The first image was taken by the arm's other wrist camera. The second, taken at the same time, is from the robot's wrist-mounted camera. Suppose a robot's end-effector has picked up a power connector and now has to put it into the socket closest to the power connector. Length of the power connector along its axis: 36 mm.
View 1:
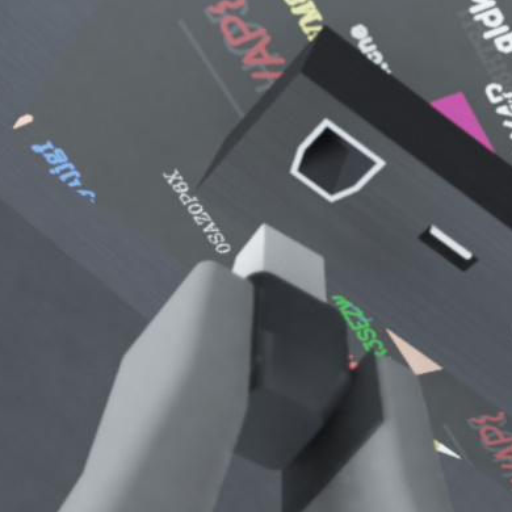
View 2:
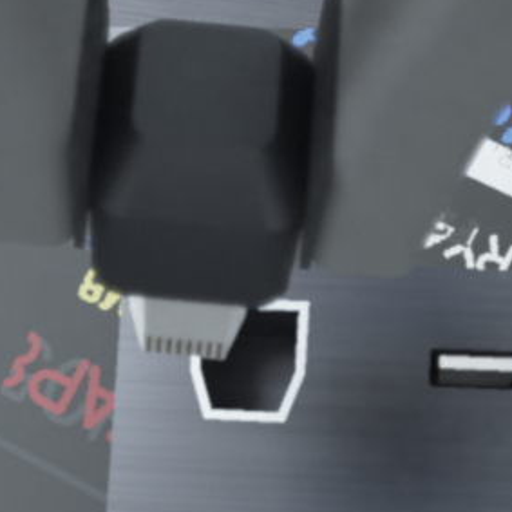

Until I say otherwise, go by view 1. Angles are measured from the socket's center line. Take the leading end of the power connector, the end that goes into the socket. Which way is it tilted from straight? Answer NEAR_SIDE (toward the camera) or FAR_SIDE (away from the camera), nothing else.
FAR_SIDE
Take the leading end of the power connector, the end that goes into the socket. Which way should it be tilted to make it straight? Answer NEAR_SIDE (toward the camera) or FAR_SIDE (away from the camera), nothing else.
NEAR_SIDE
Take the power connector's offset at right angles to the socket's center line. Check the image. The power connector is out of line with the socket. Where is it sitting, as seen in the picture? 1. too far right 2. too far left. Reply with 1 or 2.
2
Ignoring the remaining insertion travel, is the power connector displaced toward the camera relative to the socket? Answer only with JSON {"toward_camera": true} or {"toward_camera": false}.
{"toward_camera": true}
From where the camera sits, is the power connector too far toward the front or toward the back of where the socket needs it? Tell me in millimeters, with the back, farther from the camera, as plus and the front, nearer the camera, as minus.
-0.6 mm
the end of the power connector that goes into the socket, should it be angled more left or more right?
right
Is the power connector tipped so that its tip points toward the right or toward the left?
Its tip points toward the left.
